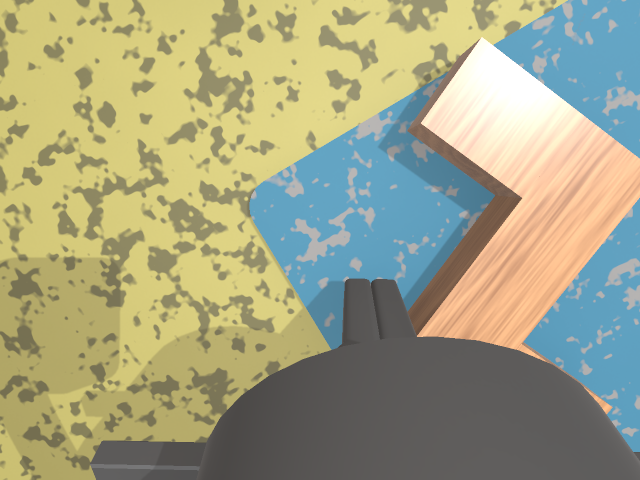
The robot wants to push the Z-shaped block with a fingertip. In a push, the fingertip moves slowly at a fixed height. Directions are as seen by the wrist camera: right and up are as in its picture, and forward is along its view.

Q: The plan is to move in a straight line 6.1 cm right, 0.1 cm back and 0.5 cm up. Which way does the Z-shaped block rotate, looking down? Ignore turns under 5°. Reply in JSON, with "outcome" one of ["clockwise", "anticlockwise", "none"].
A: {"outcome": "anticlockwise"}
